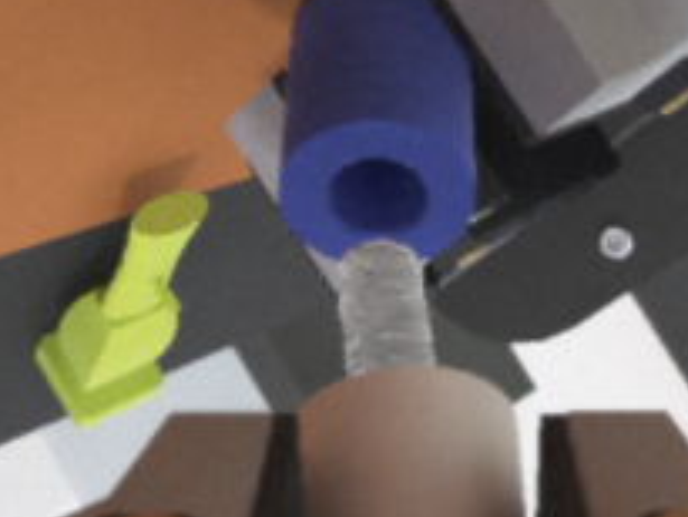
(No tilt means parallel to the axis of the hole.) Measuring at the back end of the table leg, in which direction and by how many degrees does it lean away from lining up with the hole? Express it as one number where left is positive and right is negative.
-6.1°

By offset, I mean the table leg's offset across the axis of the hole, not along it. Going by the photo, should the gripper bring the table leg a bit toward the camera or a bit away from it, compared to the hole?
A bit toward the camera, 4 mm.
